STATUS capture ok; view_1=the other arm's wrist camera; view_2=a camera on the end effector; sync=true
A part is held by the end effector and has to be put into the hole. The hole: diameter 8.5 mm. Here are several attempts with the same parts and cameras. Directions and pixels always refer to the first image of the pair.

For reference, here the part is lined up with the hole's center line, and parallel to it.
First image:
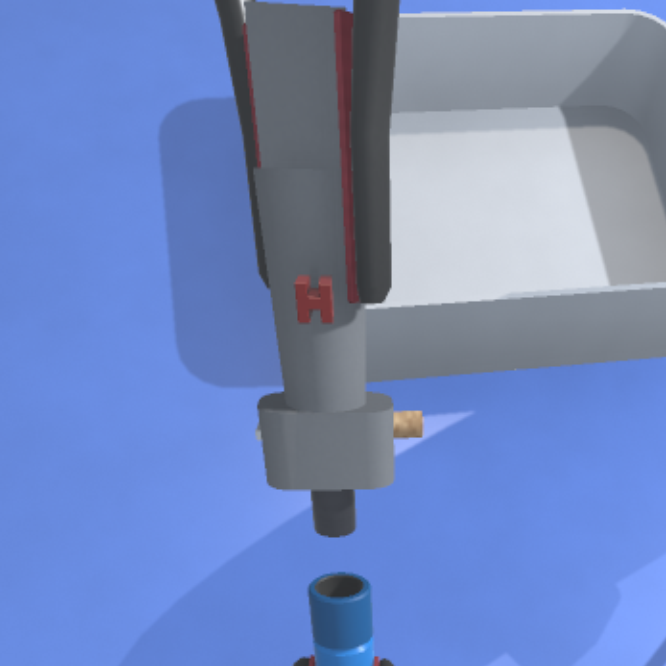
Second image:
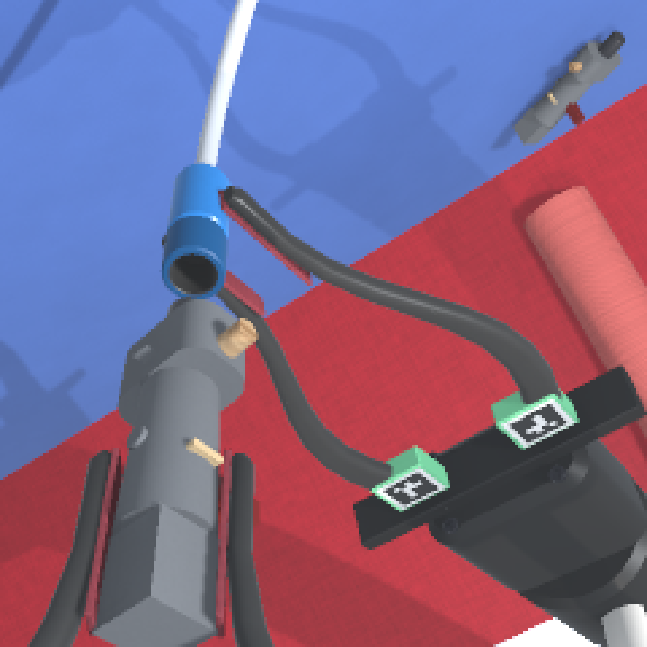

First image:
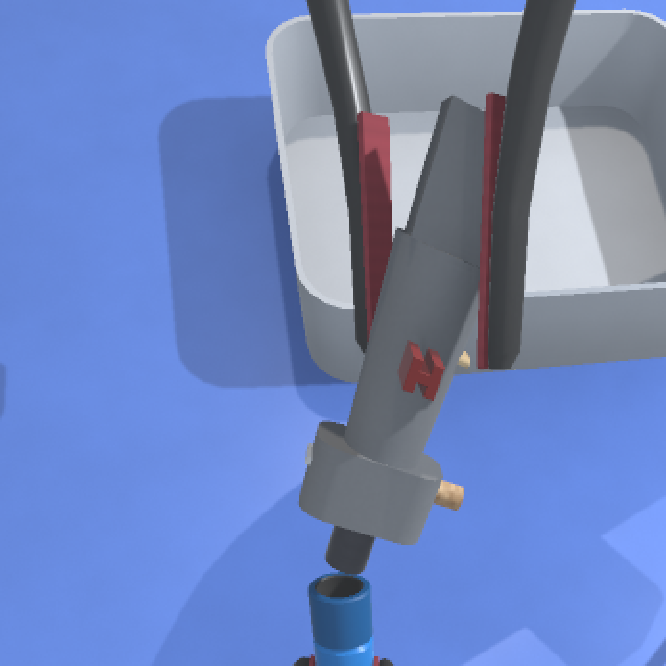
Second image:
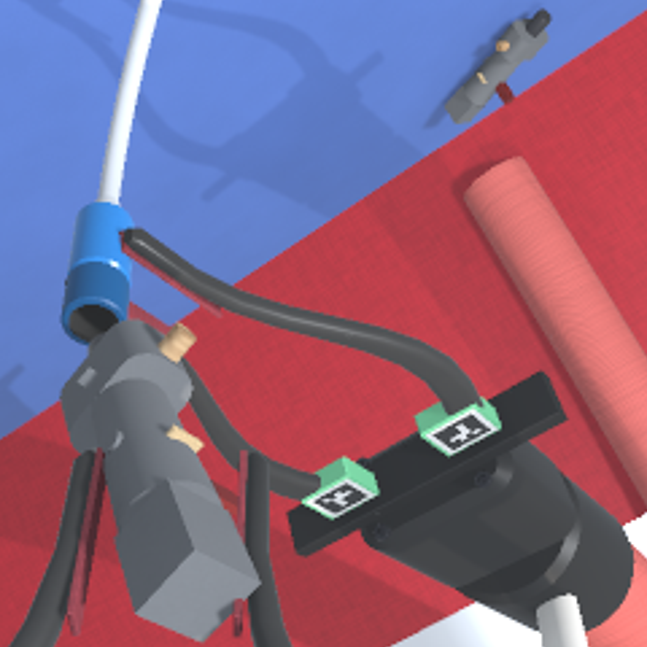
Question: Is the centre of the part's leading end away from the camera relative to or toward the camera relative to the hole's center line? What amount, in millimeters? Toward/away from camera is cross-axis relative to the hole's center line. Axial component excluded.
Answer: toward, 3 mm
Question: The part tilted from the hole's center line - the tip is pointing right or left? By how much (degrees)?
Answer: left, 19°
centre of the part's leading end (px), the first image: x=344, y=563
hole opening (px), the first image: x=339, y=585
